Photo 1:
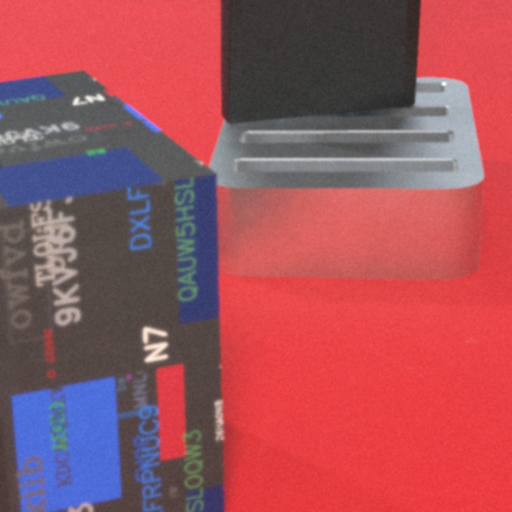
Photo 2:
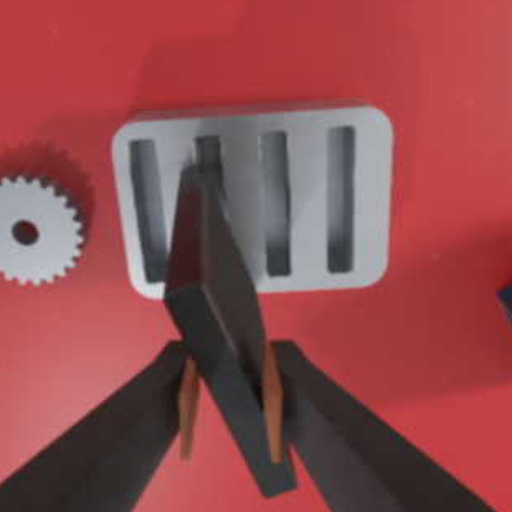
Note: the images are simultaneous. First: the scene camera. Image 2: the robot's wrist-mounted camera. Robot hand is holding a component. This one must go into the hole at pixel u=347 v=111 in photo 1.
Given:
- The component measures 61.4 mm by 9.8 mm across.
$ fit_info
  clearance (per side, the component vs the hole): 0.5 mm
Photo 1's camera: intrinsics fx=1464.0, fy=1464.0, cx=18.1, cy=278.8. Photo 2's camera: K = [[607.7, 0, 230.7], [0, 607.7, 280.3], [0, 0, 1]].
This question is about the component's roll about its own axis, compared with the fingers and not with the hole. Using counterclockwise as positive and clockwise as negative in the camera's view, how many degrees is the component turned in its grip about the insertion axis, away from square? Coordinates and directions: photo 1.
+23°

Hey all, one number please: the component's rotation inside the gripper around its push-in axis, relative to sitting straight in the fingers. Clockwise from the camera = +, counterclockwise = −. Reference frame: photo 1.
-23°

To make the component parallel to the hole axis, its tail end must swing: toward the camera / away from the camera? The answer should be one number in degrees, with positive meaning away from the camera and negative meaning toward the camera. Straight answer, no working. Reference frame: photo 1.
4

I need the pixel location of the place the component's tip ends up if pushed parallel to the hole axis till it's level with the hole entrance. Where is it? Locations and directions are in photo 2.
(219, 232)

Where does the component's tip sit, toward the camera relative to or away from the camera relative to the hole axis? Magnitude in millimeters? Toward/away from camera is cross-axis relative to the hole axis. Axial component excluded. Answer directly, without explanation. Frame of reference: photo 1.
Toward, 2.0 mm

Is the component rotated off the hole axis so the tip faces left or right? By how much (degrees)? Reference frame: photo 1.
Left, 1°

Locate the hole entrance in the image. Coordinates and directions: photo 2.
(212, 211)

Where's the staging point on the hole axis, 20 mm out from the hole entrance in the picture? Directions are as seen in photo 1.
(348, 50)

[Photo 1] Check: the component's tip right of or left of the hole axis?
Left

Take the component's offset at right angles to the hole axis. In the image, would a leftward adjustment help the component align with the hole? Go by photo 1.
No

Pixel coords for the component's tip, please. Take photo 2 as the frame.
(219, 232)

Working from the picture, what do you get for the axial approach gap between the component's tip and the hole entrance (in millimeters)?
1.1 mm

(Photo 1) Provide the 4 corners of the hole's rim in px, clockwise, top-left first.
(250, 107), (448, 105), (449, 115), (247, 116)

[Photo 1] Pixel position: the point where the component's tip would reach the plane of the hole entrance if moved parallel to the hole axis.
(317, 113)

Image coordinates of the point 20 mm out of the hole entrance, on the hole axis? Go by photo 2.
(210, 227)

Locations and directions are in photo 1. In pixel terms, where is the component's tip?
(317, 110)

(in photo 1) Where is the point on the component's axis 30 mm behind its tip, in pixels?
(320, 19)

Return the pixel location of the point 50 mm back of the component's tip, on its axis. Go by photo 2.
(224, 278)

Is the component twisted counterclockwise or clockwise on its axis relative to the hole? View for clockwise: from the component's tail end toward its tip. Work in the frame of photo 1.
Counterclockwise

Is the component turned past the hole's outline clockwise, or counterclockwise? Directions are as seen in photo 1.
counterclockwise
